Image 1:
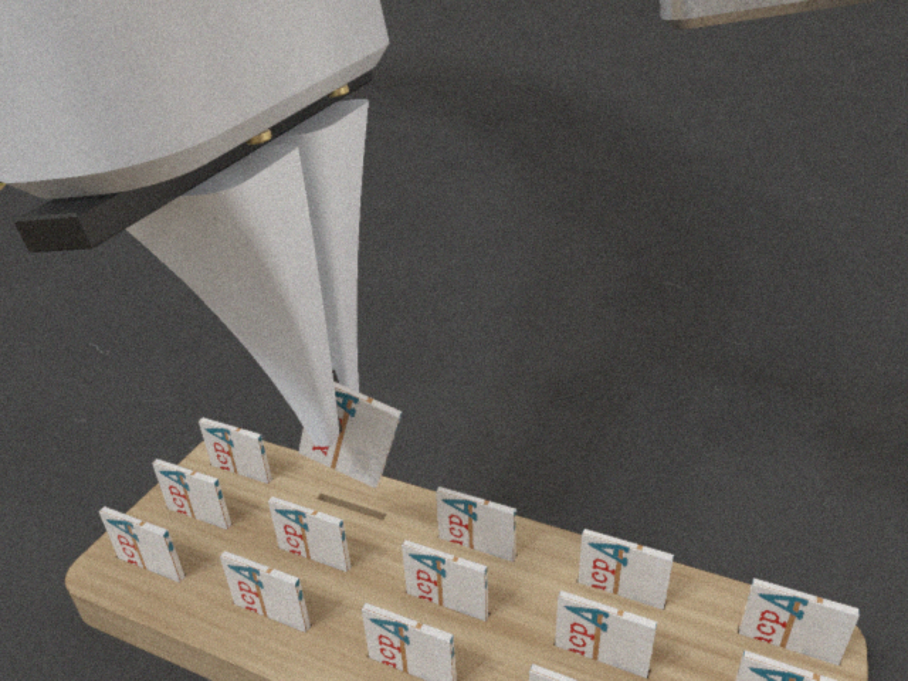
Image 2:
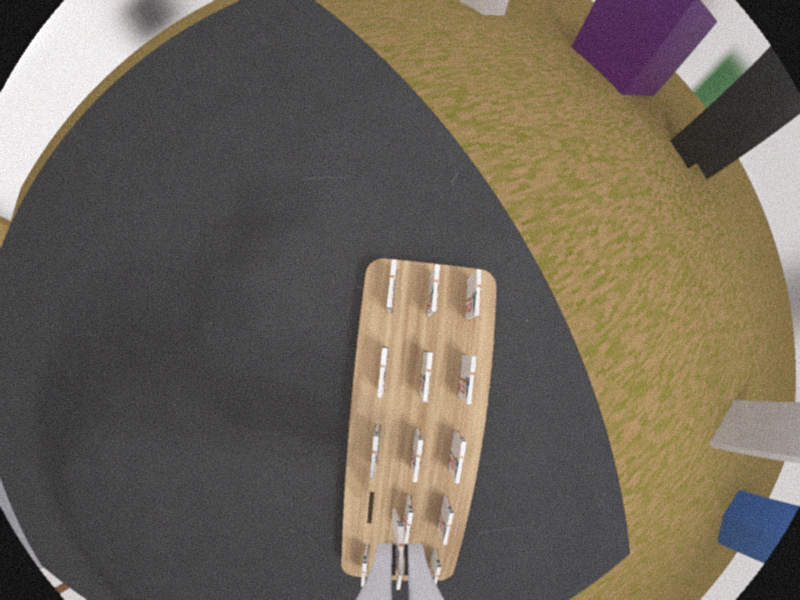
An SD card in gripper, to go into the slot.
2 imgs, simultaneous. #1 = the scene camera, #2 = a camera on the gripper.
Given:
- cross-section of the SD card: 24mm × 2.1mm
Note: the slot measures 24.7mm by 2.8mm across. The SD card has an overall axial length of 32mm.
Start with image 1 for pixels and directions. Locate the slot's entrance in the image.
(351, 505)

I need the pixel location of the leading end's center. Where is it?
(338, 468)

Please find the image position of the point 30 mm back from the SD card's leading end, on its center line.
(356, 400)

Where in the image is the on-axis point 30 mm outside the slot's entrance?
(339, 434)

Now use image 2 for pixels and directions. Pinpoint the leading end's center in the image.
(394, 529)

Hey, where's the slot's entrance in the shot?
(370, 508)

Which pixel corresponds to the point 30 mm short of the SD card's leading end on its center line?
(400, 550)

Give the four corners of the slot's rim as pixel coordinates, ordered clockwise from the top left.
(369, 491), (374, 492), (371, 523), (366, 523)

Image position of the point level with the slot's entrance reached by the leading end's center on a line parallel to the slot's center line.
(394, 500)

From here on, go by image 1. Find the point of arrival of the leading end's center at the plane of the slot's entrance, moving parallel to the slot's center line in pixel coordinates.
(351, 543)

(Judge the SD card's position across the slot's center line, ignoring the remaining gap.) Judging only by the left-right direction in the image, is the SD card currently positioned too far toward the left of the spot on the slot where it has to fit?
Yes

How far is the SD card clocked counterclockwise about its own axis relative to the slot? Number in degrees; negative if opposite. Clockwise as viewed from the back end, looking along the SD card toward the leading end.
5.8

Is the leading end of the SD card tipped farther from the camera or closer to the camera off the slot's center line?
Farther

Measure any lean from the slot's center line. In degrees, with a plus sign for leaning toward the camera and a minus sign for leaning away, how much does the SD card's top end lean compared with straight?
+14.5°

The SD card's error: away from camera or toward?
Toward the camera.

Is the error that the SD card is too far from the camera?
No

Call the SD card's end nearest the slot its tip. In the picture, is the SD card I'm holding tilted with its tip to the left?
Yes

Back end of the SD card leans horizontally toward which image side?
Right

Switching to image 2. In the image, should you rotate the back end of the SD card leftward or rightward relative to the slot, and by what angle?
Leftward, 3.1°

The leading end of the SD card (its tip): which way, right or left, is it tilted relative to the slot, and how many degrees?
Left, 3.1°
